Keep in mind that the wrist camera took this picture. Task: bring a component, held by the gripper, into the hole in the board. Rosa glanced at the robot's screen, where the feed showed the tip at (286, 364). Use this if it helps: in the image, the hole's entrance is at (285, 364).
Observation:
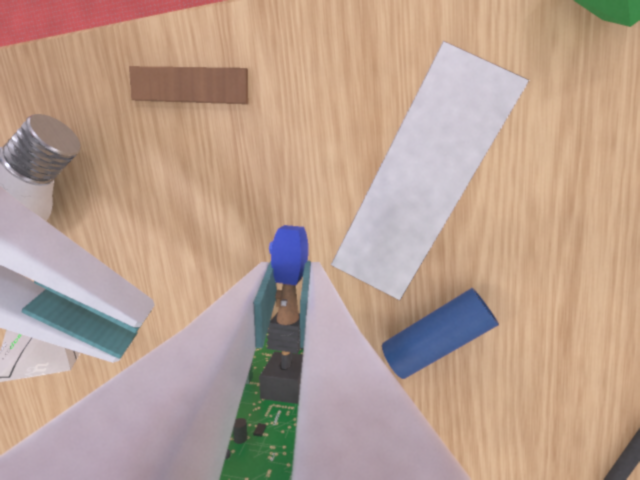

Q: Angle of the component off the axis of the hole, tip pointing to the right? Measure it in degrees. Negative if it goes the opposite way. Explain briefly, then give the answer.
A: Tip at (286, 364)
50 mm back along its center line: (290, 242)
If it were straight, that would be at (283, 243)
The difference has a component of 7.6 px to the right
At about 2.72 px/mm, that's 7.6 / 2.72 = 2.8 mm
Its tail end leans asin(2.8 / 50) = 3° that way, so its tip points to the left
=> -3
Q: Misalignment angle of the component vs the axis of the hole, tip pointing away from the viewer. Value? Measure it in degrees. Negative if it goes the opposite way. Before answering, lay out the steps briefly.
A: If it were straight, the component would be seen about 58° from end-on
It's seen about 60° from end-on
Its tail end leans 60 - 58 = 2° away from the viewer, so its tip points toward the viewer
=> -2
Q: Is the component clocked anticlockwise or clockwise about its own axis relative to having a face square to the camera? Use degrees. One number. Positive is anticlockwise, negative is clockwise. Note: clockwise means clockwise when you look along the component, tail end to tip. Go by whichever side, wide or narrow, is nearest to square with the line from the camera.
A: -16
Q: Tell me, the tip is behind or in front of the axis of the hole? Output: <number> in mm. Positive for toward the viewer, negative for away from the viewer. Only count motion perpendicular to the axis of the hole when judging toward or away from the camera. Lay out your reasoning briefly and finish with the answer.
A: Tip at (286, 364), hole at (285, 364)
Gap along the axis ≈ 1.5 mm
Pushed straight in, it lands at (286, 368)
Its miss has a component of 3.7 px toward the viewer
Scale that way ≈ 1.4 px/mm
Offset = 3.7 / 1.4 = 2.6 mm
=> 2.6
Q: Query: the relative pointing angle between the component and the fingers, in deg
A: 93°
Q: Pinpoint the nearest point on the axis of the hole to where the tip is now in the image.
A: (285, 361)
